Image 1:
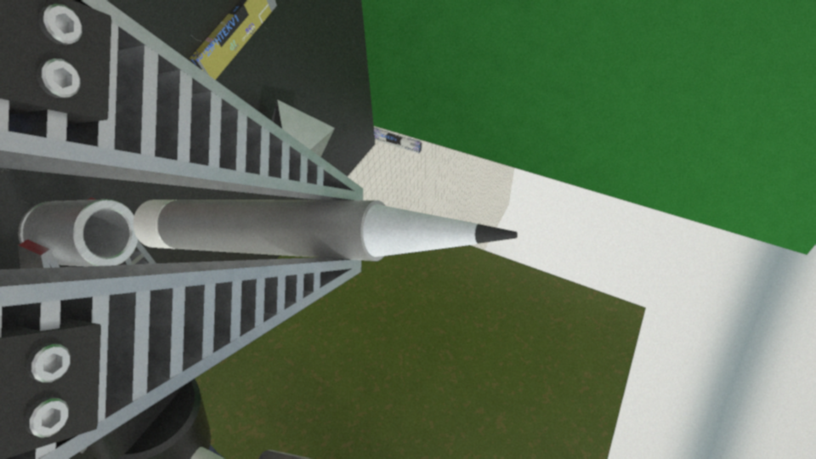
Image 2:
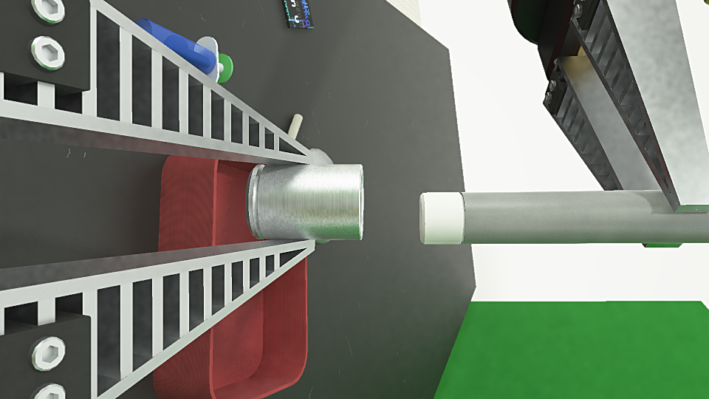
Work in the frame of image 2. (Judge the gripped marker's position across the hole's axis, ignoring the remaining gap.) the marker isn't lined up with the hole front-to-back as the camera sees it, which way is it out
back, away from the camera
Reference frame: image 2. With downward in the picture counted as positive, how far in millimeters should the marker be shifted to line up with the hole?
-6 mm
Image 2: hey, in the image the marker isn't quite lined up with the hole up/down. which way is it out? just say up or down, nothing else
down
